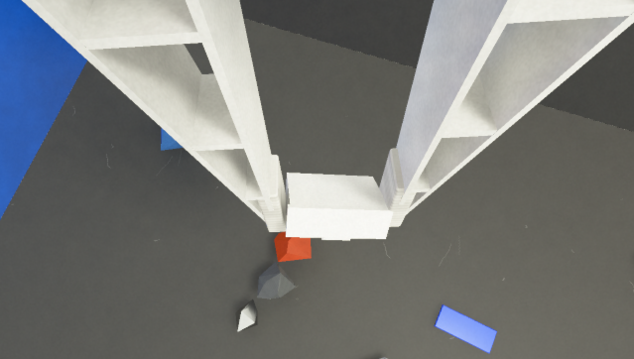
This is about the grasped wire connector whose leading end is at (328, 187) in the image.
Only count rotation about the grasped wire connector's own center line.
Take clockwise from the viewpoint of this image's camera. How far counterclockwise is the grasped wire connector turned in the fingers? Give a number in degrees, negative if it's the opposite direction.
-9
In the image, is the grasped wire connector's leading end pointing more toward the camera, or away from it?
Away
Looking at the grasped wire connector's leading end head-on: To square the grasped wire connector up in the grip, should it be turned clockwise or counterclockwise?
Clockwise
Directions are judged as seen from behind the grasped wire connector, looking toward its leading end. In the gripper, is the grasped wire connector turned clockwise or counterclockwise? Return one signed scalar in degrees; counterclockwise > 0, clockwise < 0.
-9
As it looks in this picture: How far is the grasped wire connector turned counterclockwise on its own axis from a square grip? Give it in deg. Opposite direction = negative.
-9
